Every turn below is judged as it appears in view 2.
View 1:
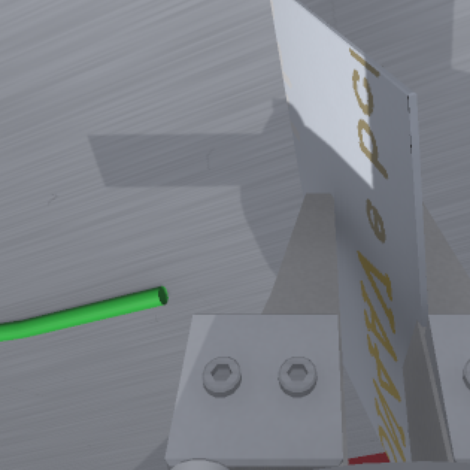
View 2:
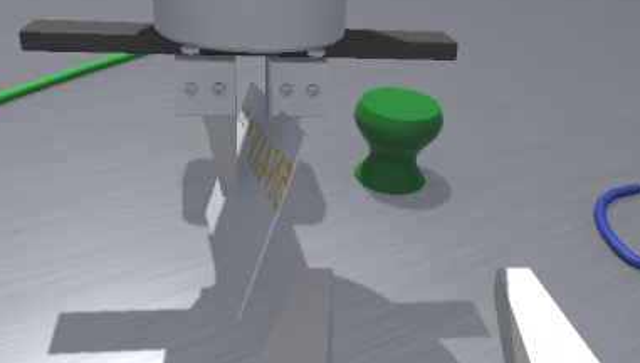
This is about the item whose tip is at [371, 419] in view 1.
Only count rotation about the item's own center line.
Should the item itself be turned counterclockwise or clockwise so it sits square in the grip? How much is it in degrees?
Counterclockwise, 19.3 degrees
